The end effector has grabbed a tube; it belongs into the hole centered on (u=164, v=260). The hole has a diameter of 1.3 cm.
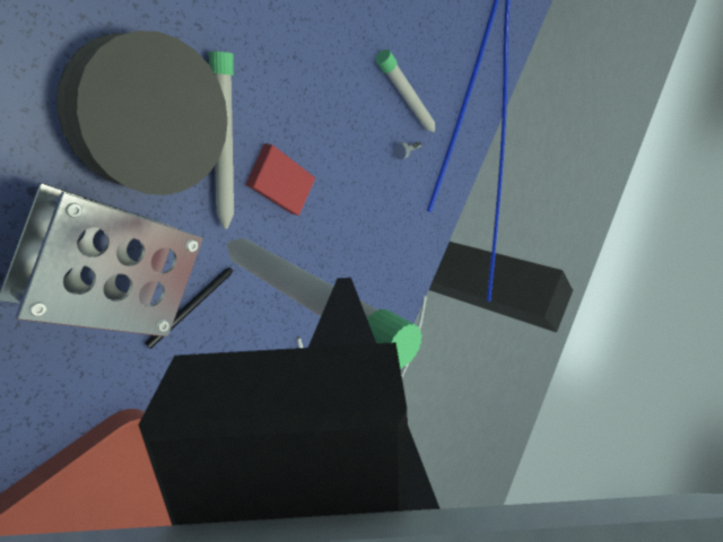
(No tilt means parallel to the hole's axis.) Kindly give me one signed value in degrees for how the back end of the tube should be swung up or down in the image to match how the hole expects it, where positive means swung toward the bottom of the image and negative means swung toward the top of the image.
-5.7°

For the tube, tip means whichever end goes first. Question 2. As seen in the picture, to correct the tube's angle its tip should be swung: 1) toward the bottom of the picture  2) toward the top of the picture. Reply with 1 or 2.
1

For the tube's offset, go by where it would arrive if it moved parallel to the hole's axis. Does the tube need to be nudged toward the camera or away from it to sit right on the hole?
Away from it

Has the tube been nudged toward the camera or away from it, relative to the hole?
Toward it

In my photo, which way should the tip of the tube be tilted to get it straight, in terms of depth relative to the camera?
Toward the camera

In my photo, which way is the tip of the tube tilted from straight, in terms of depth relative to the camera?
Away from the camera

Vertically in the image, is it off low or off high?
High

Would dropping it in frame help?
Yes
